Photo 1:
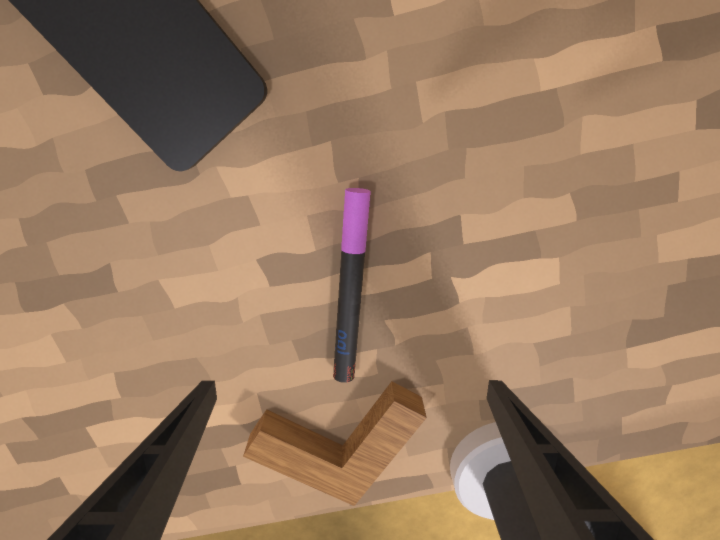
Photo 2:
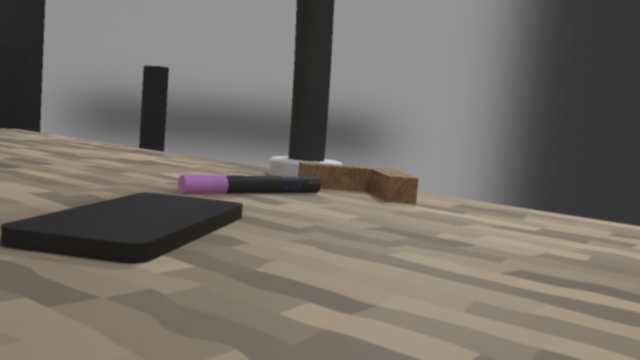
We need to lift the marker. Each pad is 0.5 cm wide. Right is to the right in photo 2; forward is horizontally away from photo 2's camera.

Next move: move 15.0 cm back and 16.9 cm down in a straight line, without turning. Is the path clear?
Yes.
